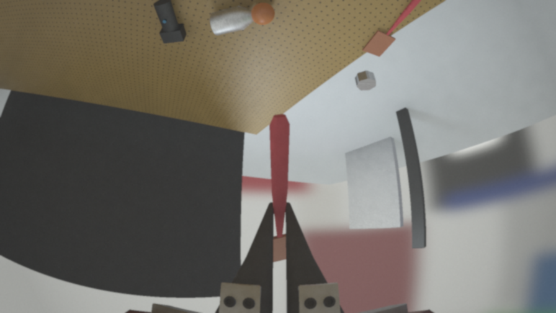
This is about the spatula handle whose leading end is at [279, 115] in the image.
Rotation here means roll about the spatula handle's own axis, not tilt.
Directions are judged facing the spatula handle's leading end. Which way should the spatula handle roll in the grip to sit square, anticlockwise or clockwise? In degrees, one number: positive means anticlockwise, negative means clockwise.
-15
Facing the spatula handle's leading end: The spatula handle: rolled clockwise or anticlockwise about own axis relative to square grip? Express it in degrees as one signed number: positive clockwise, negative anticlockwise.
-15
